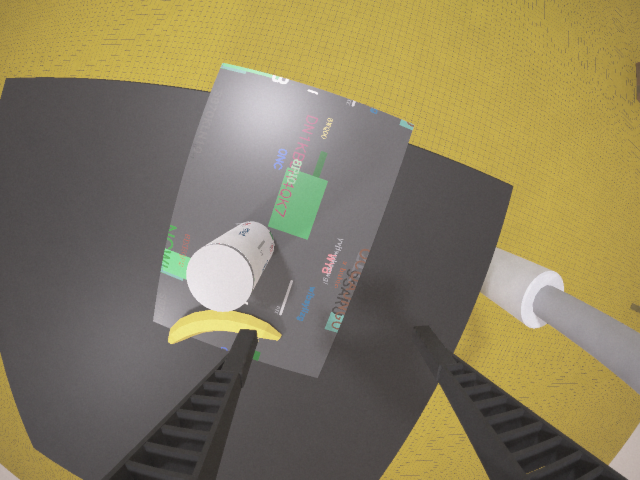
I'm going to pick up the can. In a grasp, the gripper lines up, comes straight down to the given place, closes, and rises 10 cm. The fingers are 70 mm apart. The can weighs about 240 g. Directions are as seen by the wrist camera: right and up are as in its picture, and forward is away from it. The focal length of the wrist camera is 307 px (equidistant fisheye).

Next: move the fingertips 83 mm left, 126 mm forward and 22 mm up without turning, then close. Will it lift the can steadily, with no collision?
Yes
